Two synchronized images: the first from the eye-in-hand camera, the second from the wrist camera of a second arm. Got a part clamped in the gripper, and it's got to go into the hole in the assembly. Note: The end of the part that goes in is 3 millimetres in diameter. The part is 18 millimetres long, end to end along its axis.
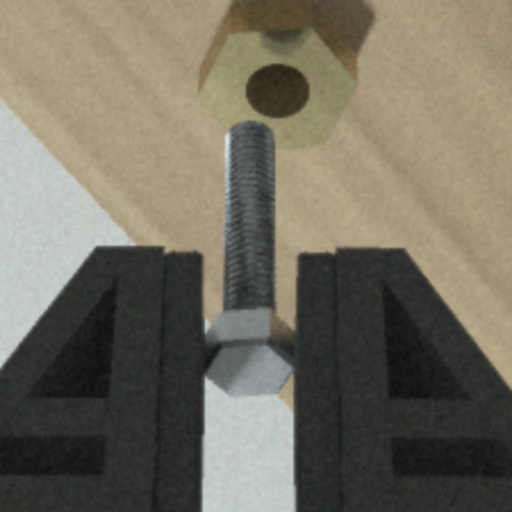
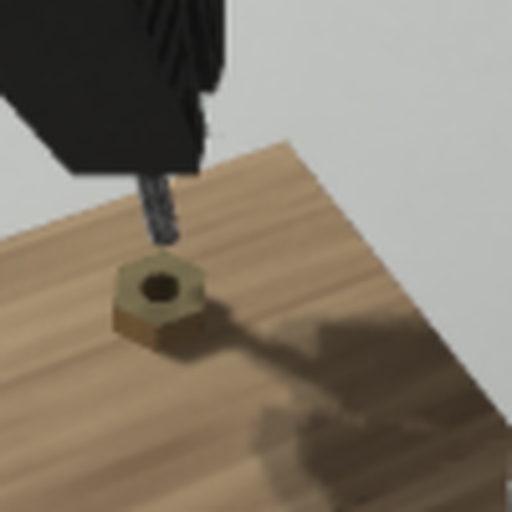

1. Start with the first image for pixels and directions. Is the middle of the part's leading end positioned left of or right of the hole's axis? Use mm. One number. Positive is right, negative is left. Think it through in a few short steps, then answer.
Tip at (250, 136), hole at (277, 91)
Gap along the axis ≈ 5.3 mm
Pushed straight in, it lands at (252, 90)
Its miss has a component of 25.1 px left
Scale that way ≈ 16.22 px/mm
Offset = 25.1 / 16.22 = 1.5 mm
=> -1.5
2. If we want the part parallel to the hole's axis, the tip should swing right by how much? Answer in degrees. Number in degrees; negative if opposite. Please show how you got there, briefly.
Tip at (250, 136)
10 mm back along its center line: (249, 259)
If it were straight, that would be at (246, 235)
The difference has a component of 4.0 px right
At about 17.89 px/mm, that's 4.0 / 17.89 = 0.2 mm
Its rear end leans asin(0.2 / 10) = 1° that way, so its tip points left
=> 1
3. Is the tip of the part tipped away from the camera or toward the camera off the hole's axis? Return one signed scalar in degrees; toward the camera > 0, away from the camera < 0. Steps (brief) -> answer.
If it were straight, the part would be seen about 33° from end-on
It's seen about 44° from end-on
Its rear end leans 44 - 33 = 11° away from the camera, so its tip points toward the camera
=> 11
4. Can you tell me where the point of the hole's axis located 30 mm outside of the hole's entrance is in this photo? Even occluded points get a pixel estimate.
(270, 409)
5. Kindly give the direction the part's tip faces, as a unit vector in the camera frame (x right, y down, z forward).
[-0.01, -0.70, 0.72]
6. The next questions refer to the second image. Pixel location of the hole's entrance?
(160, 287)
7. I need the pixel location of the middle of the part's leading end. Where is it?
(164, 237)
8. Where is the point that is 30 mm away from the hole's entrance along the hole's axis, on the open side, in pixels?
(167, 50)
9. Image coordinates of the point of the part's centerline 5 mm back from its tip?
(156, 199)
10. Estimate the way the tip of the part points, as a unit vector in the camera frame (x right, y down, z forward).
[0.11, 0.81, 0.57]
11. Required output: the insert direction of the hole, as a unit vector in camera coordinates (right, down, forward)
[-0.08, 0.82, 0.57]
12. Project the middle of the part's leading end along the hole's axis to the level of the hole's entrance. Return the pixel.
(163, 276)
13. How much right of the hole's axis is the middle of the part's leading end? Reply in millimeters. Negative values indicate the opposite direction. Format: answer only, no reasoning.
0.3
